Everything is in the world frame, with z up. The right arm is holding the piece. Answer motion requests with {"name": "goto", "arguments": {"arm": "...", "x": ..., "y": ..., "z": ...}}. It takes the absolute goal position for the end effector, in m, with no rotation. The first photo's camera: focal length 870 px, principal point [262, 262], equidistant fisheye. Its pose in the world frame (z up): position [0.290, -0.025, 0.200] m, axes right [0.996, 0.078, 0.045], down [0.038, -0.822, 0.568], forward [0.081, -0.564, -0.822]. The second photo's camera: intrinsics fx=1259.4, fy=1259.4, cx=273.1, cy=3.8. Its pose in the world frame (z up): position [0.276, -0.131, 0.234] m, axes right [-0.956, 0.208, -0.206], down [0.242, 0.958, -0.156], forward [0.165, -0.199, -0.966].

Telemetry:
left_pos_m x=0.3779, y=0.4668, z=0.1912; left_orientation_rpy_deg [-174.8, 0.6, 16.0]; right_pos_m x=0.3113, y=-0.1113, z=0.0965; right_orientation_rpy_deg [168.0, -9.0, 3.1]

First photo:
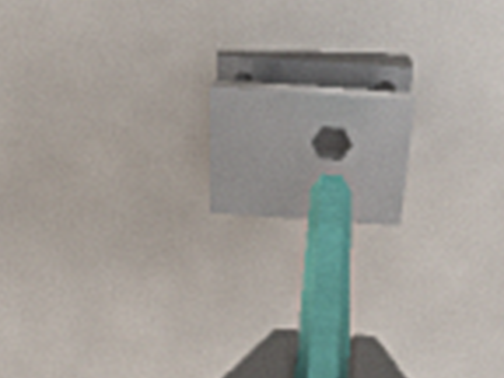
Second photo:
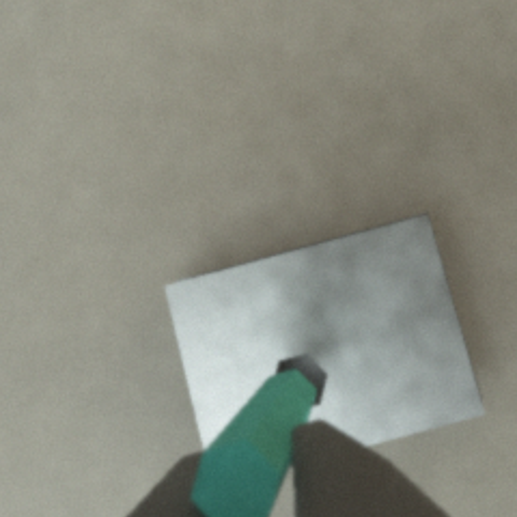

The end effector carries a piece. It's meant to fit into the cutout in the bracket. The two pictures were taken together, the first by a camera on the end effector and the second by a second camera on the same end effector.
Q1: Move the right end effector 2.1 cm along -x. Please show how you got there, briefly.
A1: Now at x=0.3113, y=-0.1113, z=0.0965
Move by x=-0.0210, y=0.0000, z=0.0000
x: 0.3113 - 0.0210 = 0.2903
y: -0.1113 + 0.0000 = -0.1113
z: 0.0965 + 0.0000 = 0.0965
=> {"name": "goto", "arguments": {"arm": "right", "x": 0.2903, "y": -0.1113, "z": 0.0965}}
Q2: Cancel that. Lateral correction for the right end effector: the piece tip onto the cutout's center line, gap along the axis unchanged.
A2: {"name": "goto", "arguments": {"arm": "right", "x": 0.3111, "y": -0.1112, "z": 0.0965}}
